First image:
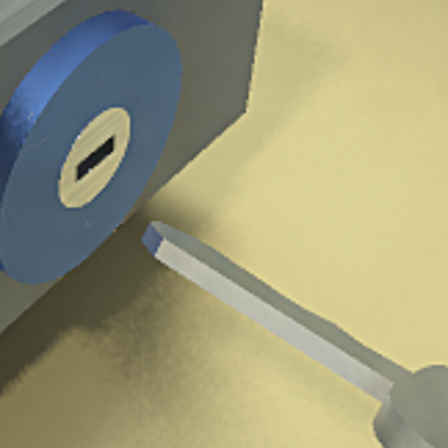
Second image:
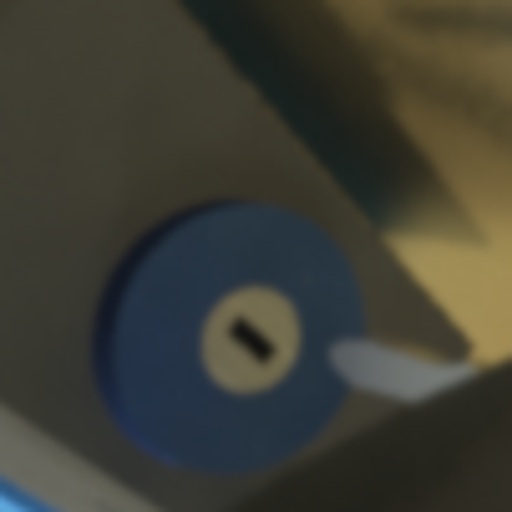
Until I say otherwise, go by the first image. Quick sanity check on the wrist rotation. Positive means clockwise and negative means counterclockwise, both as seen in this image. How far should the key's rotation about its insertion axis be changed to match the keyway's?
-34°

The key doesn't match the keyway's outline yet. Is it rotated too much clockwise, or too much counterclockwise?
It's rotated too much clockwise.

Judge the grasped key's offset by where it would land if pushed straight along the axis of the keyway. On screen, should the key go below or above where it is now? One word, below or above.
above

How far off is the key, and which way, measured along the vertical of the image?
3.6 mm toward the bottom
